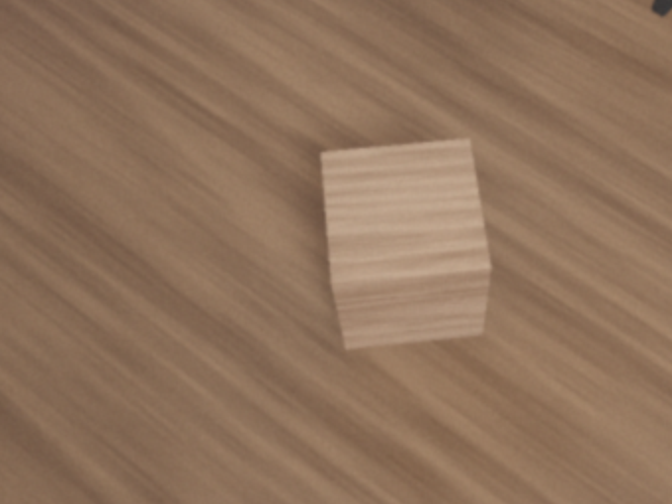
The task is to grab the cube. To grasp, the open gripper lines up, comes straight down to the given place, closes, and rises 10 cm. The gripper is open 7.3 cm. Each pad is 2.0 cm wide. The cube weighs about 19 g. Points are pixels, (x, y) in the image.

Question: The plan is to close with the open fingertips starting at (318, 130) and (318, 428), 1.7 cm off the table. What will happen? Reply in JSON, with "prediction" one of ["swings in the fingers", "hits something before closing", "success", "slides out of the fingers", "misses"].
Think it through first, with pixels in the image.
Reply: Way in: clear.
The fingers overlap it by 1.4 cm from their tips.
Width at the pads: 3.1 cm
Once gripped, the pads press on it head-on.
Weight: about 19 g
Center of mass: (405, 247), 1.4 cm horizontally from the middle of where it's gripped
The pads can hold that.
Answer: {"prediction": "success"}
